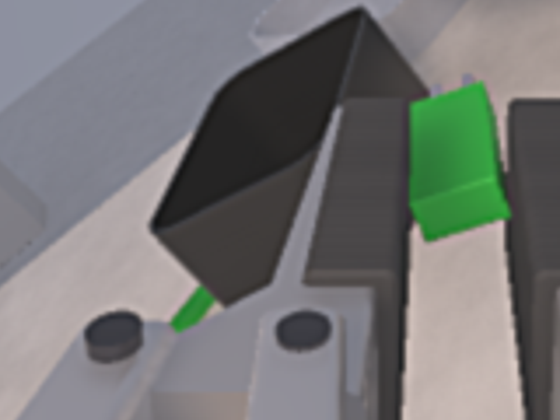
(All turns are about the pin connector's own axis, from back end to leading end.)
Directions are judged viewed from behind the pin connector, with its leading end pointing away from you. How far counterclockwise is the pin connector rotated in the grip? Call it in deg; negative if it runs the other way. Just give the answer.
19
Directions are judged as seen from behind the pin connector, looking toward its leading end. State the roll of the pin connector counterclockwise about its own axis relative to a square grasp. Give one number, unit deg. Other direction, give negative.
19
